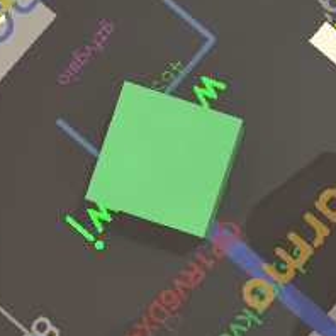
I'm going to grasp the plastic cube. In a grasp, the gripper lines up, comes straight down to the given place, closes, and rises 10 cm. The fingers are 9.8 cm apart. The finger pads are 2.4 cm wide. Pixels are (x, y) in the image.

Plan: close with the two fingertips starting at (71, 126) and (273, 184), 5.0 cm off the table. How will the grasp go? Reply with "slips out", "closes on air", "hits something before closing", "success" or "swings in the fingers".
success
